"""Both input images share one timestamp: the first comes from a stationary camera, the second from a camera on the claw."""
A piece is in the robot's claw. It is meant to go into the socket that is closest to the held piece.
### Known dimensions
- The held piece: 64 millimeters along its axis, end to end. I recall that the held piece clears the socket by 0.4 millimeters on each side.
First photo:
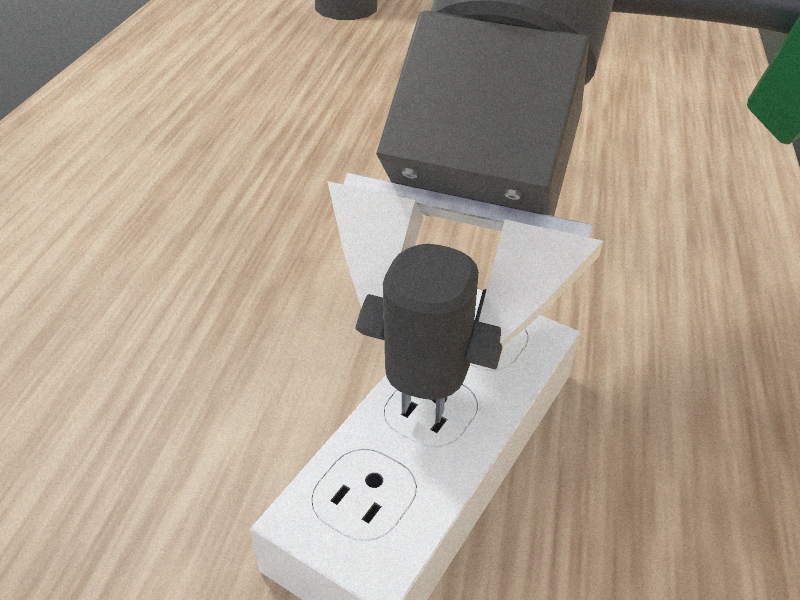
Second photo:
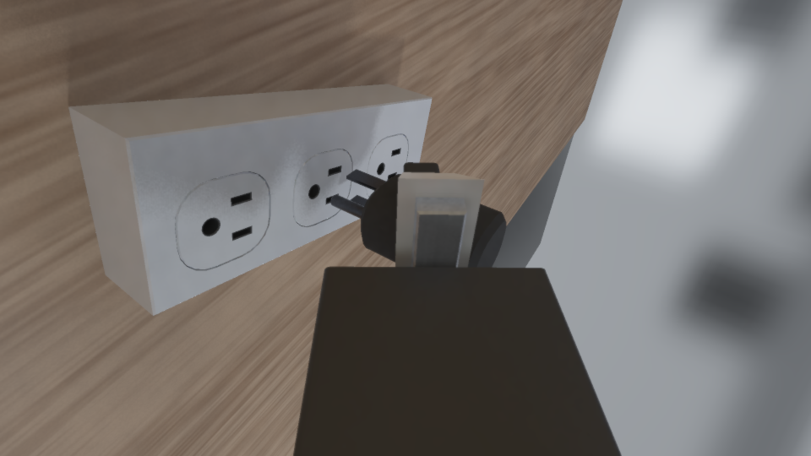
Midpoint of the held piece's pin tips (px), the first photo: x=427, y=401
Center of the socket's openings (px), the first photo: x=431, y=407
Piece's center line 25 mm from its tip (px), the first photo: x=428, y=355
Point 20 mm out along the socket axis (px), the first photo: x=433, y=371
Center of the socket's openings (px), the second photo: x=324, y=188
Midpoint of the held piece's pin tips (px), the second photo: x=343, y=192
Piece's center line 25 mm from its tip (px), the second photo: x=395, y=215
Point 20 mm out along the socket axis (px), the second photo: x=363, y=206
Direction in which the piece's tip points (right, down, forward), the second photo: [-0.84, -0.38, 0.38]
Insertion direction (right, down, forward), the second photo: [-0.82, -0.39, 0.42]
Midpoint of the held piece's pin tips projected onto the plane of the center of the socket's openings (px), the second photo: x=330, y=186
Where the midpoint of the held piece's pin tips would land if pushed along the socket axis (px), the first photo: x=426, y=413

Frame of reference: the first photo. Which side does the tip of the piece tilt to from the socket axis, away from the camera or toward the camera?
Away

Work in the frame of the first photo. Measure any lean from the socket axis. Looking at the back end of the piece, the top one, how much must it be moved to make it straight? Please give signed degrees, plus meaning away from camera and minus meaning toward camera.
+2.1°

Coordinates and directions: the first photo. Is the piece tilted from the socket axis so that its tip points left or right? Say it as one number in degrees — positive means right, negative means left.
1.2

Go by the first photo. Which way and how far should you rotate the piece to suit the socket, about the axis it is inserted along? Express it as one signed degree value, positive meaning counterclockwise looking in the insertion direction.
-13.3°

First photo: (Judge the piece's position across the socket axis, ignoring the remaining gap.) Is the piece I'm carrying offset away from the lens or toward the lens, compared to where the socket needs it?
It's offset toward the lens.

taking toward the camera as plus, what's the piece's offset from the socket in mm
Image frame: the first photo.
+2.8 mm

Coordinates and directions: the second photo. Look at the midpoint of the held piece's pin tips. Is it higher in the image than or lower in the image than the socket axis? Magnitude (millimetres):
1.5 mm higher

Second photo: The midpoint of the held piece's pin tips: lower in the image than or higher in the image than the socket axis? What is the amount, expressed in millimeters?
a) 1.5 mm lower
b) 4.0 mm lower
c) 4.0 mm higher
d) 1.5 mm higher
d

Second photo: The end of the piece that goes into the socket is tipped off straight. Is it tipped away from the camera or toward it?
toward

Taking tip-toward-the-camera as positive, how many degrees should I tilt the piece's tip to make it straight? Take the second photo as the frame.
-2.1 degrees
